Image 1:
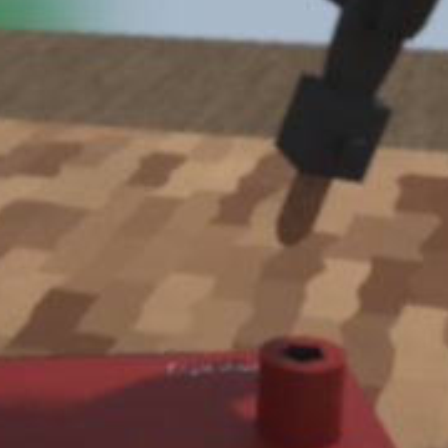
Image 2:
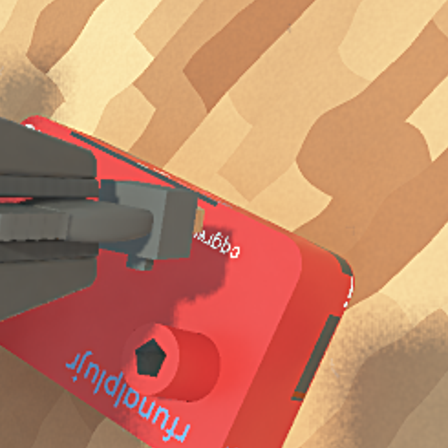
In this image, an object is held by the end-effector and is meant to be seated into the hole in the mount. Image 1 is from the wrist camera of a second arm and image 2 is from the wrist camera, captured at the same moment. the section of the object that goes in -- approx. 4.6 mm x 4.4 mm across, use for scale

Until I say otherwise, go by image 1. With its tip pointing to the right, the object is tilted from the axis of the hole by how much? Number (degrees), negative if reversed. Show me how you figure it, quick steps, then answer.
Tip at (285, 242)
20 mm back along its center line: (344, 96)
If it were straight, that would be at (293, 86)
The difference has a component of 51.2 px to the right
At about 8.59 px/mm, that's 51.2 / 8.59 = 6.0 mm
Its rear end leans asin(6.0 / 20) = 17° that way, so its tip points to the left
Final answer: -17

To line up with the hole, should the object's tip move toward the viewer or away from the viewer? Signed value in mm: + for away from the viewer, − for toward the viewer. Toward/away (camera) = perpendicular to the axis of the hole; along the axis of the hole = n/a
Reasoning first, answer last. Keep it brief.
Image 1: tip at (285, 242), hole at (302, 353)
Image 2: tip at (196, 218), hole at (149, 358)
Let g be the gap along the axis, d the offset away from image 1's camera, and s the offset to the right in image 1
s ≈ -2.7 mm
In image 1 it looks 13.7 mm out along the axis: 0.91 g + 0.41 d = 13.7
In image 2 it looks -18.9 mm across the axis (down is positive): -0.87 d + 0.49 s = -18.9
Solving: g = 6.0 mm, d = 20.2 mm
Final answer: -20.2

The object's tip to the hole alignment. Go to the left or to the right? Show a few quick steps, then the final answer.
Tip at (285, 242), hole at (302, 353)
Gap along the axis ≈ 5.9 mm
Pushed straight in, it lands at (283, 286)
Its miss has a component of 22.7 px to the left
Scale that way ≈ 8.53 px/mm
Offset = 22.7 / 8.53 = 2.7 mm
Final answer: right

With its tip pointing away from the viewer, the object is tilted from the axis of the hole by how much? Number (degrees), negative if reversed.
2

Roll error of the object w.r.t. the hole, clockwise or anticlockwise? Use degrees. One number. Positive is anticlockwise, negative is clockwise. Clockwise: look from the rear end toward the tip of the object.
13
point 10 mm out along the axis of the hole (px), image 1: (307, 270)
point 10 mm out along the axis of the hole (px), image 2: (103, 349)
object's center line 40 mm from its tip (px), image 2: (47, 220)
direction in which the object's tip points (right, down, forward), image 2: [0.41, 0.00, 0.91]
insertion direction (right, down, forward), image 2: [0.59, 0.20, 0.78]
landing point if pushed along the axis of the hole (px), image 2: (221, 227)
